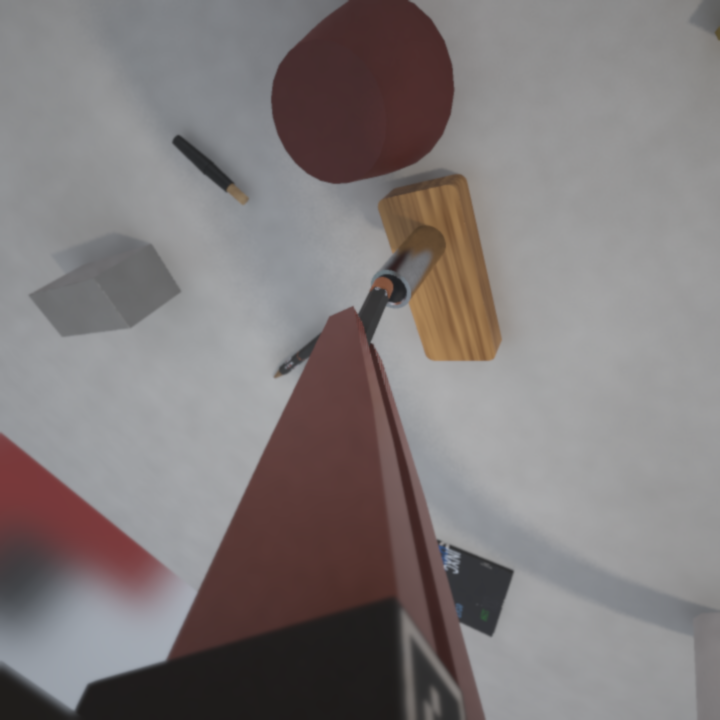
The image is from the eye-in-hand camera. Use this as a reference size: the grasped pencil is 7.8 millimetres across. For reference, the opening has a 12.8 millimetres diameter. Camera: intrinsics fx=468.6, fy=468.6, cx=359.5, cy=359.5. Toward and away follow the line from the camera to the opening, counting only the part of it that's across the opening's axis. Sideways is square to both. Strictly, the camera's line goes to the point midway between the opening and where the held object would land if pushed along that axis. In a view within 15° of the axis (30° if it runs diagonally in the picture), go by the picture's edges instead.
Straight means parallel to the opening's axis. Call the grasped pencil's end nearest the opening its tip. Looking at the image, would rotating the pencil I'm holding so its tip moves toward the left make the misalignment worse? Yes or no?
Yes
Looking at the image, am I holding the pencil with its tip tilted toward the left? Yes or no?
Yes
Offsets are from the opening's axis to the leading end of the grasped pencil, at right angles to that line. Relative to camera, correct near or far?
Far
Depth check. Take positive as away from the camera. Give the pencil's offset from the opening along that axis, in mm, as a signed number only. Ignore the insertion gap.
-5
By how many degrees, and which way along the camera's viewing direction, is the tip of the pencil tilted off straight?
12° away from the camera
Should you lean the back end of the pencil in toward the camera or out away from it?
away
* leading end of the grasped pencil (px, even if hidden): [383, 285]
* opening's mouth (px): [390, 289]
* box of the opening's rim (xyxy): [375, 275, 405, 303]
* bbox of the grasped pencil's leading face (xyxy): [376, 278, 391, 292]
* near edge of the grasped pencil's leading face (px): [387, 280]
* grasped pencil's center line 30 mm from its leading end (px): [365, 324]
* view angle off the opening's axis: 39 degrees
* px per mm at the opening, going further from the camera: 2.0
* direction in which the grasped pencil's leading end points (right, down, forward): [0.24, -0.55, 0.80]
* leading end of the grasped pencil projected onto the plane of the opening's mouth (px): [390, 277]
